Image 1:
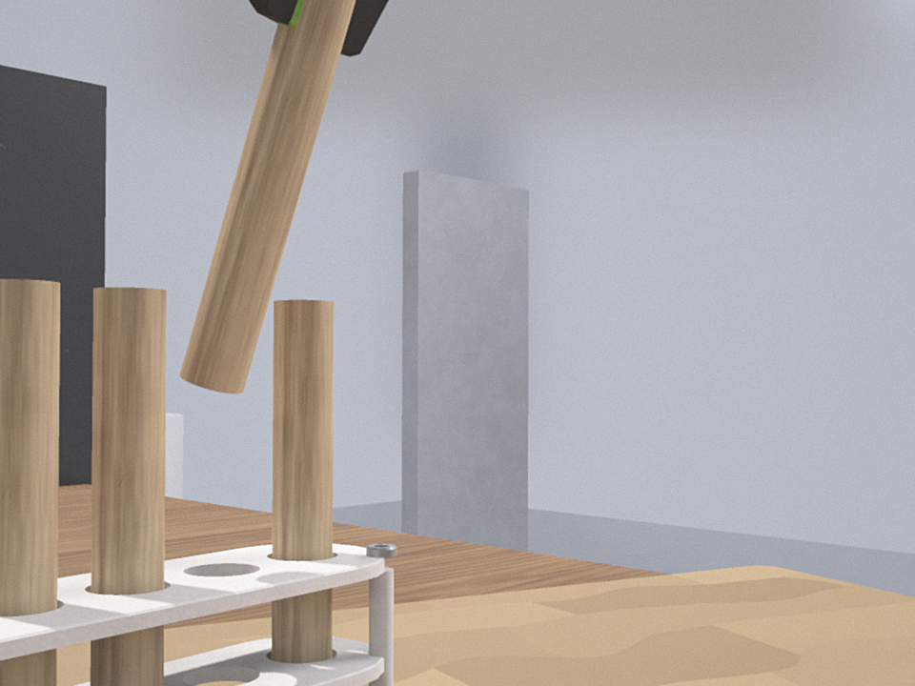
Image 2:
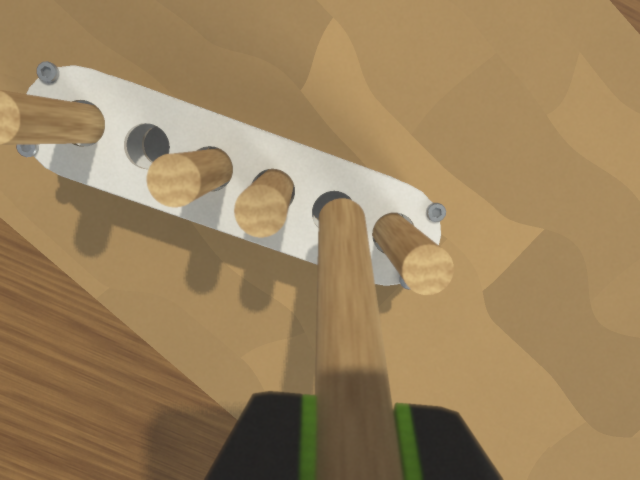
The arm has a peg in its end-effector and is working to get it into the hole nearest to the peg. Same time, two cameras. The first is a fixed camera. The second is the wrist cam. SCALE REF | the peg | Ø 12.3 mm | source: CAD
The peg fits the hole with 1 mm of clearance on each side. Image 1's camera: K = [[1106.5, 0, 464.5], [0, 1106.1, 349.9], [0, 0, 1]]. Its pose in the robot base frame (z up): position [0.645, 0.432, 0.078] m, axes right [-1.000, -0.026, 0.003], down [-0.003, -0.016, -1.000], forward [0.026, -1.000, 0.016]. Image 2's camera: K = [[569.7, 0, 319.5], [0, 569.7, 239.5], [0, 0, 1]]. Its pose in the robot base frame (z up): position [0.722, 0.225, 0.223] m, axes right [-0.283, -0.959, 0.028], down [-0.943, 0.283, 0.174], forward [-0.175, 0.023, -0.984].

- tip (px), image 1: (211, 383)
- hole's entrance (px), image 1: (222, 569)
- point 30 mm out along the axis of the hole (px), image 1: (223, 411)
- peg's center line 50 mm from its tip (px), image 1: (283, 129)
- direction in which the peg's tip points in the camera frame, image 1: [-0.29, 0.95, 0.11]
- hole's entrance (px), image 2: (333, 212)
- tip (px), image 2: (341, 219)
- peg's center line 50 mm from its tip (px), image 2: (349, 340)
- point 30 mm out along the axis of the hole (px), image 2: (339, 226)
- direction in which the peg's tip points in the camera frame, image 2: [0.01, -0.48, 0.88]
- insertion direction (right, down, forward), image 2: [-0.03, -0.17, 0.98]
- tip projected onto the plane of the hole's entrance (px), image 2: (334, 204)
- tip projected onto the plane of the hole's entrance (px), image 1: (210, 568)
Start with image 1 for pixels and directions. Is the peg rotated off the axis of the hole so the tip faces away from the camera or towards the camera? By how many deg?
away, 11.3 deg
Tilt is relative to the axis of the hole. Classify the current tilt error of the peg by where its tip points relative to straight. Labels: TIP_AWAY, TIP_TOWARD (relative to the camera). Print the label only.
TIP_AWAY
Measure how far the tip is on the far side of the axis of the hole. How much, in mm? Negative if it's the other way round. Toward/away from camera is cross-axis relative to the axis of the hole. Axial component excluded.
1.6
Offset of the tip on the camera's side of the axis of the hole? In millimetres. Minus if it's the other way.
-1.6
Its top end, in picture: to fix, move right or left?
left
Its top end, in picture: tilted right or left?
right
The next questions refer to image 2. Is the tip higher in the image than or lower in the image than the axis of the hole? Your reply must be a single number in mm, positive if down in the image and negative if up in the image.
-2.7
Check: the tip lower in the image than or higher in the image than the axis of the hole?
higher
